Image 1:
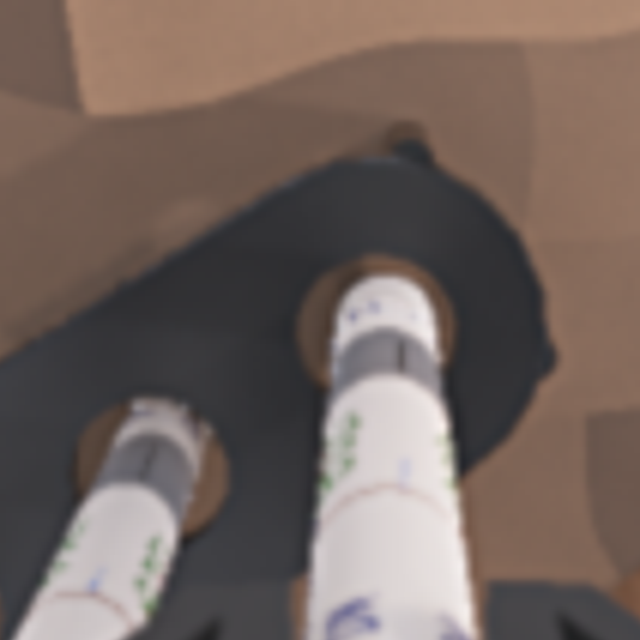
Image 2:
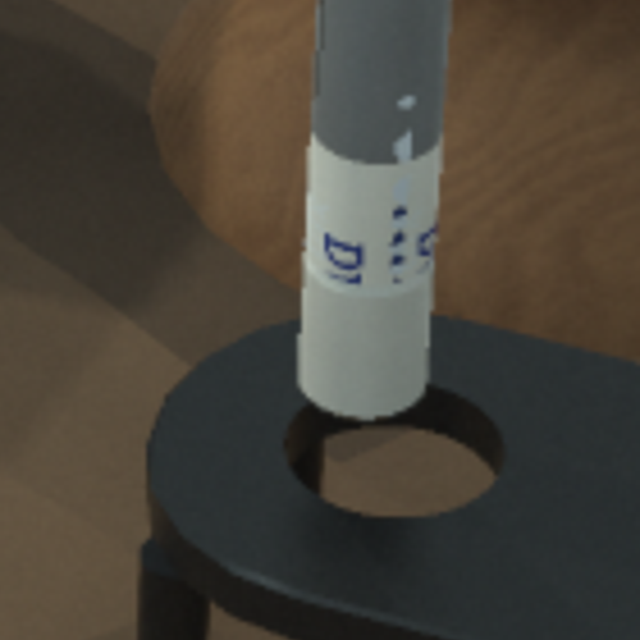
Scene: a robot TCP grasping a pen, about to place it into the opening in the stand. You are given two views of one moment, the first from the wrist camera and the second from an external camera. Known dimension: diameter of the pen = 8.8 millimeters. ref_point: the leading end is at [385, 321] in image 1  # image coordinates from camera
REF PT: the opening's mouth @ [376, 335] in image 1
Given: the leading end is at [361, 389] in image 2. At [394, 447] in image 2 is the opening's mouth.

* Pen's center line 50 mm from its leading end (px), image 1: [387, 481]
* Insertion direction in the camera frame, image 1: [0.01, -0.05, 1.00]
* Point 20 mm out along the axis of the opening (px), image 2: [409, 213]
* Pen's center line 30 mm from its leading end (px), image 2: [382, 25]
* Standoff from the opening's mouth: 5.7 mm
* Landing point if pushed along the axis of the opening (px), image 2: [358, 454]
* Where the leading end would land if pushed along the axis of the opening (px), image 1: [384, 308]
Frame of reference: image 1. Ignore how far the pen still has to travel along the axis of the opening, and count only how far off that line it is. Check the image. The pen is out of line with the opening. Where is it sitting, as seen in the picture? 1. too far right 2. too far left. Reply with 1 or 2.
1
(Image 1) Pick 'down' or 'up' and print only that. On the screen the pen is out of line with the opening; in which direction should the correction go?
down
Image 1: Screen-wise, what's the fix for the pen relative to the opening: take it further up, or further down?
Take it further down on the screen.
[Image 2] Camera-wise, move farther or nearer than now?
Farther
